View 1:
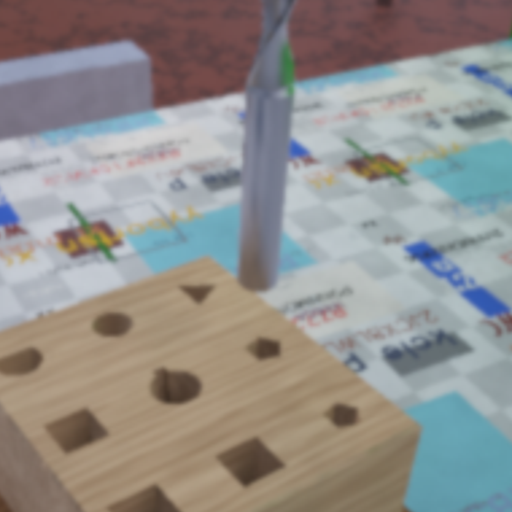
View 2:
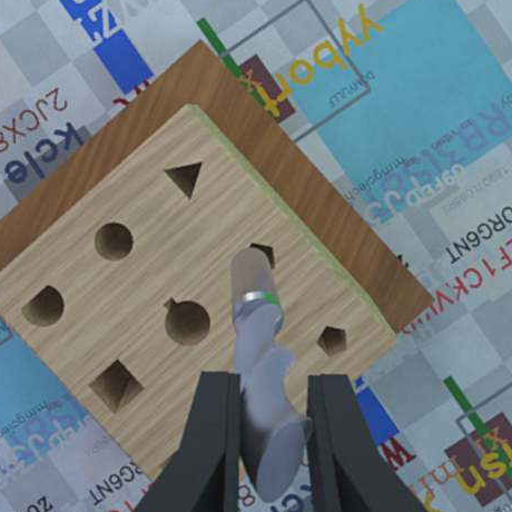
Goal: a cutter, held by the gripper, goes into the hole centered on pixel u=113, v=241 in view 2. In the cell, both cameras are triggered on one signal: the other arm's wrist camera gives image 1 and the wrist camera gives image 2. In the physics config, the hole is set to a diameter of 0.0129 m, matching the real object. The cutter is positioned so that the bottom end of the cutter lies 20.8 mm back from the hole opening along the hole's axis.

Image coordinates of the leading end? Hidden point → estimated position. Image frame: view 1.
[257, 283]
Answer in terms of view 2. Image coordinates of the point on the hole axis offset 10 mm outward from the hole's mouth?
[108, 247]
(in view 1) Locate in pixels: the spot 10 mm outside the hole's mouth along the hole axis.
[109, 296]
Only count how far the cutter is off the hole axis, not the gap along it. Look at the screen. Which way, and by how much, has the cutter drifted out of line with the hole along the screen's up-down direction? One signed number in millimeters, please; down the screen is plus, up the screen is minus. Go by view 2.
+3 mm
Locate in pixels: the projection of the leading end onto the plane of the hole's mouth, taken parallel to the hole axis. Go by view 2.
[249, 252]
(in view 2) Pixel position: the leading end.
[250, 266]
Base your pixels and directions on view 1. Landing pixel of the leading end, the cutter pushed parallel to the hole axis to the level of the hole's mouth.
[254, 343]
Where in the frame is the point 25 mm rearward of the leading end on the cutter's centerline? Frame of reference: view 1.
[262, 200]
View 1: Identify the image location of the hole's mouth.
[112, 324]
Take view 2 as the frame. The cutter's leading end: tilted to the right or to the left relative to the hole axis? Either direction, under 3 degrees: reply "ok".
ok
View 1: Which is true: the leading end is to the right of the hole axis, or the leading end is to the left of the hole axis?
Right
